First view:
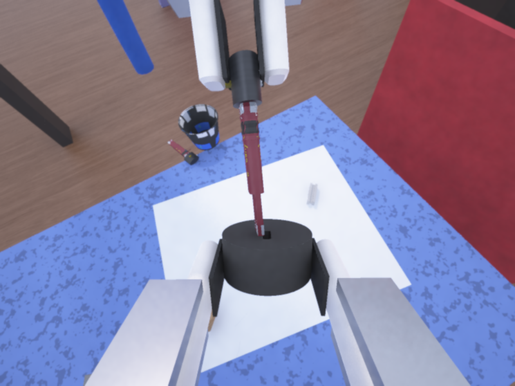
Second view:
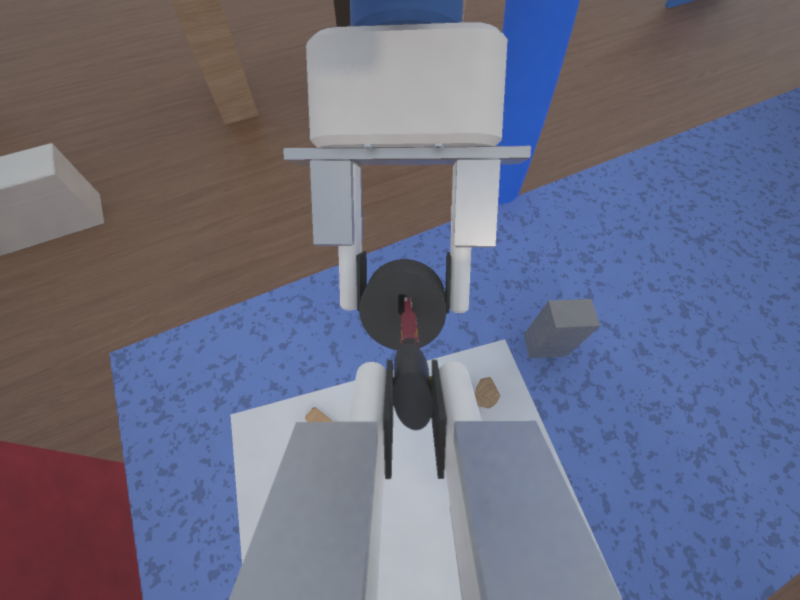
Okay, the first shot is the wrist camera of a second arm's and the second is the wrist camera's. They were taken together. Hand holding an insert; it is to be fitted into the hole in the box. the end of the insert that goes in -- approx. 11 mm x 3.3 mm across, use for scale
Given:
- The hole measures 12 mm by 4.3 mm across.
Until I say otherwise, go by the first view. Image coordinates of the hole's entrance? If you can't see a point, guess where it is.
(266, 234)
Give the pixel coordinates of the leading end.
(259, 232)
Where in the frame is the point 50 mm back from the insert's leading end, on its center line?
(249, 130)
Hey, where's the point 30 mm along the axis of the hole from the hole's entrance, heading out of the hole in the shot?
(266, 175)
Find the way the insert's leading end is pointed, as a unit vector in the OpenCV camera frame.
[0.09, 0.98, 0.19]
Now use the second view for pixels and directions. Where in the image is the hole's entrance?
(402, 305)
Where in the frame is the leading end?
(408, 306)
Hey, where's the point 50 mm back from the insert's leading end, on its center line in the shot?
(410, 355)
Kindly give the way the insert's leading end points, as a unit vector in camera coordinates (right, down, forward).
[0.00, -0.38, 0.93]
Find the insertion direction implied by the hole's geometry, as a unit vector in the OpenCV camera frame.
[0.08, -0.39, 0.92]
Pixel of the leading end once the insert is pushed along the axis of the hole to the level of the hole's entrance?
(409, 305)
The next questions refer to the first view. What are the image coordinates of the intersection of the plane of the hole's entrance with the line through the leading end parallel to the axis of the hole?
(259, 234)
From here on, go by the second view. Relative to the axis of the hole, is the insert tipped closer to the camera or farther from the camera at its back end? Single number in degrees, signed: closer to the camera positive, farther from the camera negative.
1
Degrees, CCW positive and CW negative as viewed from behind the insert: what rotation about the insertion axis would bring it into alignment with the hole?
-8°
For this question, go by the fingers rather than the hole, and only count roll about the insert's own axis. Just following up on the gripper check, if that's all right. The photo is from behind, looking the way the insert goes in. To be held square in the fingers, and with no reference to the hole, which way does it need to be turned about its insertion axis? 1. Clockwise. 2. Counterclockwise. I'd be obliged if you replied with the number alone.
1
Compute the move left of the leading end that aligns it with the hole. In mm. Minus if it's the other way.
3
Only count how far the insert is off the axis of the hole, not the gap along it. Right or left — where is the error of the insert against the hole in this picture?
Right
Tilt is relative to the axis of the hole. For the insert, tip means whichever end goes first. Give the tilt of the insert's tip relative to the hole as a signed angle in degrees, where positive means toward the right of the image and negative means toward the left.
-4°
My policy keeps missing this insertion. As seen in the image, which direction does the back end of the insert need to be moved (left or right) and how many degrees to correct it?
Left, 4 degrees
